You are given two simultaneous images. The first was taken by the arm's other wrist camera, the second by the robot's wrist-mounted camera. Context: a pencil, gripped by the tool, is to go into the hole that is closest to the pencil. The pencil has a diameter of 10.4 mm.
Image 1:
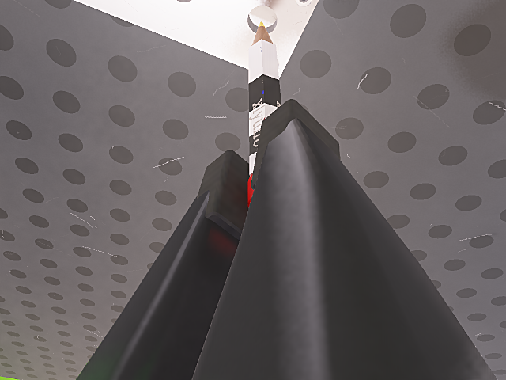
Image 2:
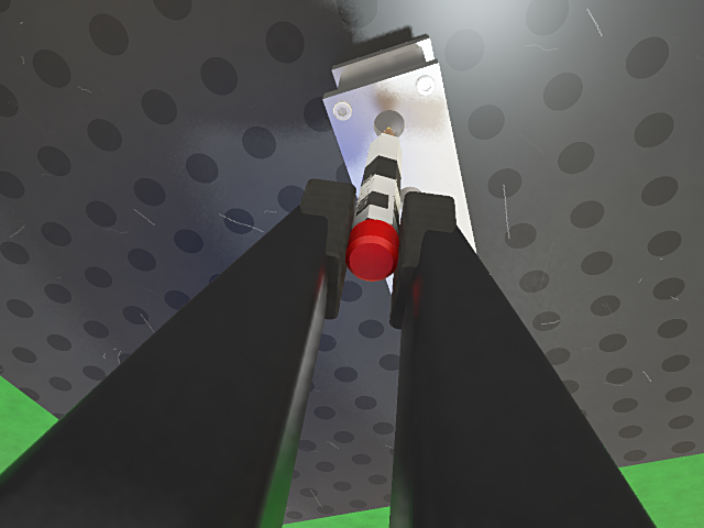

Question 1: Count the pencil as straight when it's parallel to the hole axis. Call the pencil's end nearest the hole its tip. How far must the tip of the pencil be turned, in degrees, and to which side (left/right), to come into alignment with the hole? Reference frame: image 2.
3 degrees, left
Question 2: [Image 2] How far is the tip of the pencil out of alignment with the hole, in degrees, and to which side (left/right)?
3 degrees, right
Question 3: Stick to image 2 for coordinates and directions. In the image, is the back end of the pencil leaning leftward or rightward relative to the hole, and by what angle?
Leftward, 3°
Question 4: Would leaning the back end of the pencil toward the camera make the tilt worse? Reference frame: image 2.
Yes
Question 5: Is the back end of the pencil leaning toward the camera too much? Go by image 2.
Yes
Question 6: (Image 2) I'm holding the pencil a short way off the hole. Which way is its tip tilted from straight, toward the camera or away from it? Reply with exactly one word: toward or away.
away
